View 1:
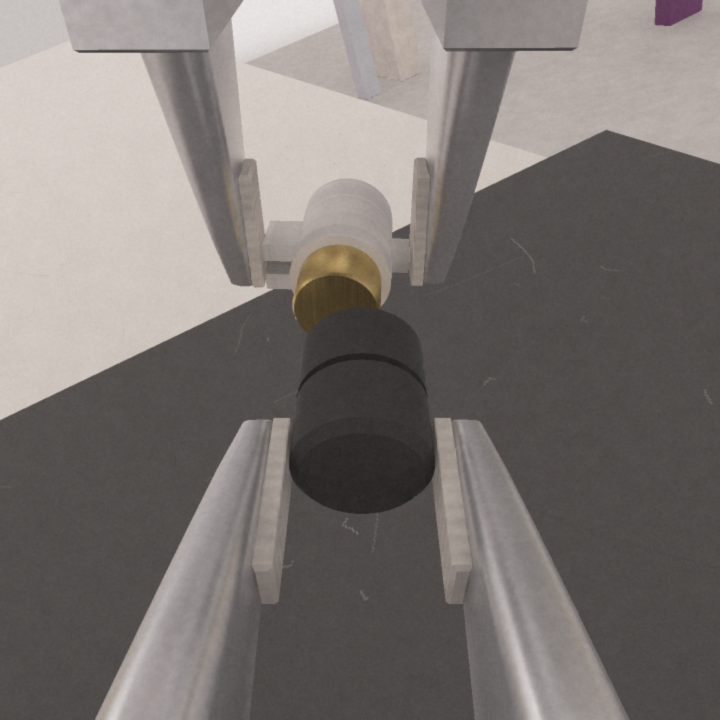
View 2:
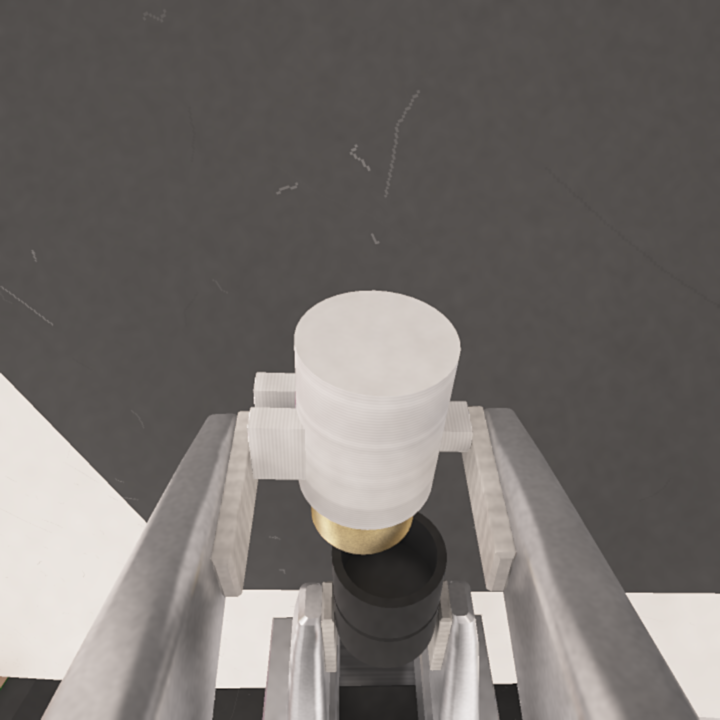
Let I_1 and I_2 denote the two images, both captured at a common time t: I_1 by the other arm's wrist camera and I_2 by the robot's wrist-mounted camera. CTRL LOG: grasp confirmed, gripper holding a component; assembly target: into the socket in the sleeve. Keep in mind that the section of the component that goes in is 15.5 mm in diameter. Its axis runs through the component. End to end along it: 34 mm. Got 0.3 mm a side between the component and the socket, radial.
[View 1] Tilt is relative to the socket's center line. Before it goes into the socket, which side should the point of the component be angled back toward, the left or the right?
It should be angled back toward the right.
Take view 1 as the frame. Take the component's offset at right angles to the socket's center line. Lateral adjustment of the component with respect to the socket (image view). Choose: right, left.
Right
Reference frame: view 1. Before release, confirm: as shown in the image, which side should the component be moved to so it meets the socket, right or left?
Right
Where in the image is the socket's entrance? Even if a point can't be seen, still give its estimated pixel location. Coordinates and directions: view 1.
[362, 356]
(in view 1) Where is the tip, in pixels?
[335, 311]
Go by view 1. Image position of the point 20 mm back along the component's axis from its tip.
[344, 252]
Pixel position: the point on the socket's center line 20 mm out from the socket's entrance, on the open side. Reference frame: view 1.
[362, 287]
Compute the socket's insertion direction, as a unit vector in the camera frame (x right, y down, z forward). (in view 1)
[0.00, 0.65, -0.76]
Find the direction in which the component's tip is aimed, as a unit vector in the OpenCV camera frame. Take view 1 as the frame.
[-0.05, 0.65, -0.76]
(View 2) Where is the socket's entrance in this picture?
[389, 552]
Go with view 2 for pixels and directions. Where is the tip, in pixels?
[361, 510]
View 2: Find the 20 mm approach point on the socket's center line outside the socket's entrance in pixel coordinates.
[393, 477]
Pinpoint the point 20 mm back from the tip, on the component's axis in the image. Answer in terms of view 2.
[370, 421]
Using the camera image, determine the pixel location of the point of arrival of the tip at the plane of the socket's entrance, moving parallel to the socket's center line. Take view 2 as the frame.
[361, 553]
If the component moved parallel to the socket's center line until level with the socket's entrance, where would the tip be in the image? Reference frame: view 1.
[333, 355]
